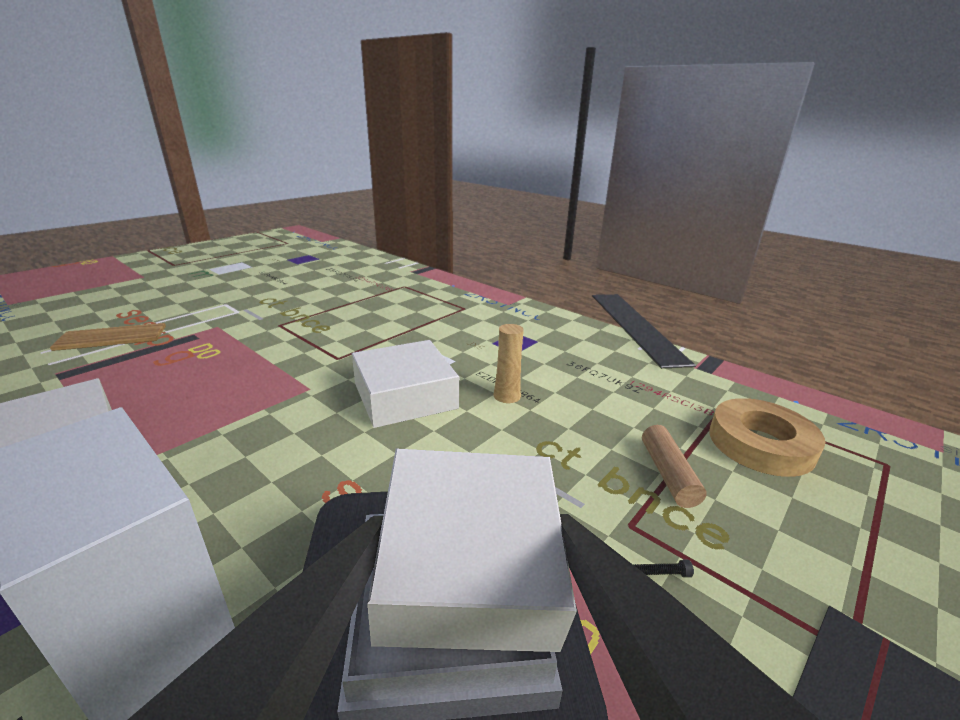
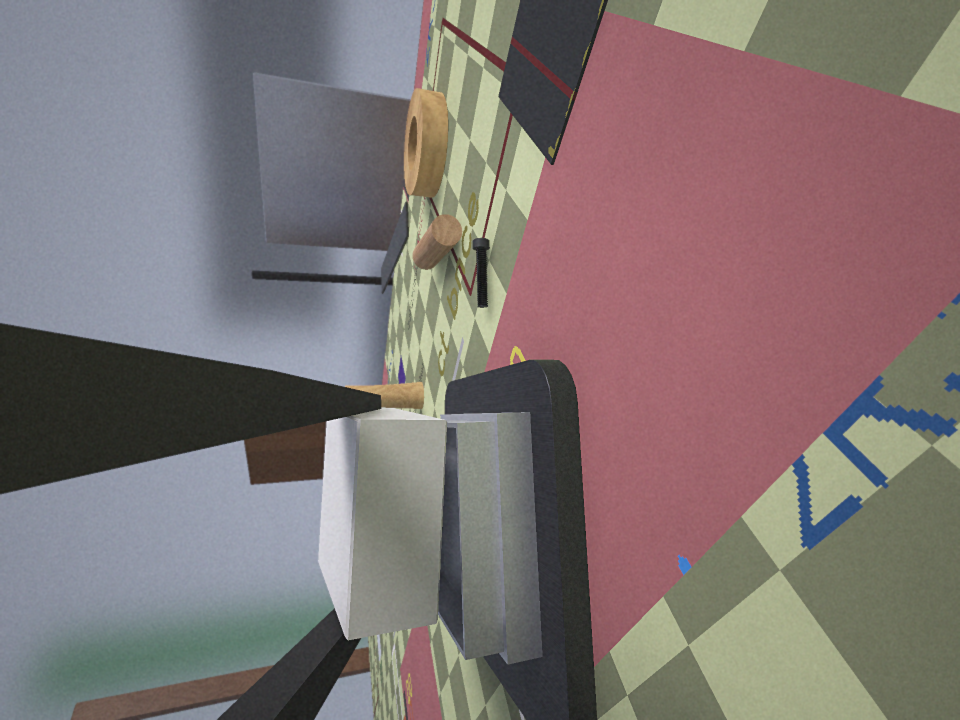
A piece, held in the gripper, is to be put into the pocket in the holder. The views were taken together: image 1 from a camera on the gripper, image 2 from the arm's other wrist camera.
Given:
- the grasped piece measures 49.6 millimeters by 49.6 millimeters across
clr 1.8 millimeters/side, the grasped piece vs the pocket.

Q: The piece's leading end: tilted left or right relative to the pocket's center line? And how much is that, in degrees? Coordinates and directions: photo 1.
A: 3° left

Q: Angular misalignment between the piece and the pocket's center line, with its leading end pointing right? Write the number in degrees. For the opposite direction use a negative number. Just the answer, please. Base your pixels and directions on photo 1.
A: -3

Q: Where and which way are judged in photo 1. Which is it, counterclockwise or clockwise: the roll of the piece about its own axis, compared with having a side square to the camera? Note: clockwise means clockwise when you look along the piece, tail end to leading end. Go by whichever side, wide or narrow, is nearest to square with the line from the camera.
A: counterclockwise

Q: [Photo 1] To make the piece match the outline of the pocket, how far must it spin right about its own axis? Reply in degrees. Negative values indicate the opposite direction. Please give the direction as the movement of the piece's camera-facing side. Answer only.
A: +5

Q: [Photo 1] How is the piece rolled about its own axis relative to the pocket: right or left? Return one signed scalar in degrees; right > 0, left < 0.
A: -5

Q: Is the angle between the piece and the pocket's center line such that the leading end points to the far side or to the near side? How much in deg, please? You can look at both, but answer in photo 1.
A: 7° to the far side

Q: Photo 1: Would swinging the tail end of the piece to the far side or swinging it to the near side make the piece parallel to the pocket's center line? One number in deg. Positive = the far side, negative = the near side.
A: +7
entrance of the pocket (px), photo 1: [447, 577]
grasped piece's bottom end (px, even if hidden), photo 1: [467, 562]
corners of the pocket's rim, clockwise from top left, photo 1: [369, 517], [518, 508], [551, 658], [347, 676]
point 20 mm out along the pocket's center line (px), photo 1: [447, 532]
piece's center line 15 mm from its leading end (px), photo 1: [471, 533]
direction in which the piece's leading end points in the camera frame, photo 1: [-0.09, 0.81, 0.58]
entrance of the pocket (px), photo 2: [434, 516]
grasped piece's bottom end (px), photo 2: [412, 497]
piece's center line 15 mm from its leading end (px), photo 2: [361, 500]
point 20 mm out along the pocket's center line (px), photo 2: [366, 523]
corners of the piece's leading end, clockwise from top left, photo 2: [395, 409], [447, 422], [437, 619], [387, 553]
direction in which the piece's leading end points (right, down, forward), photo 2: [0.90, 0.06, 0.43]
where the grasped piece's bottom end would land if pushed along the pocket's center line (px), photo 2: [434, 495]
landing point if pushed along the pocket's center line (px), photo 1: [467, 576]

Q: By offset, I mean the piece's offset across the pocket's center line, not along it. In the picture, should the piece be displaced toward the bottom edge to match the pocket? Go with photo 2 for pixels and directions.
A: Yes

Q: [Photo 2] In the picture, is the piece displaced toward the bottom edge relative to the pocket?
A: No
